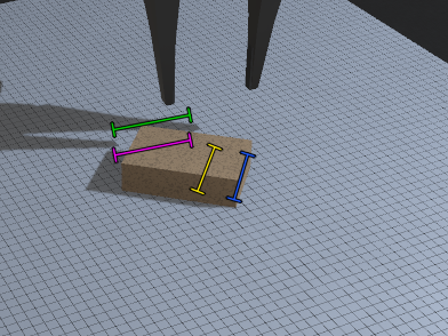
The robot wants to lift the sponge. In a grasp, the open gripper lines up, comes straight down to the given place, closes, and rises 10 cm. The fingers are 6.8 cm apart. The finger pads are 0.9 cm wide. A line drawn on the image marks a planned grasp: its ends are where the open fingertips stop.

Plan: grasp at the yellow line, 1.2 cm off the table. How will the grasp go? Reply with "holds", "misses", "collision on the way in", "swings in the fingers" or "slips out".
holds
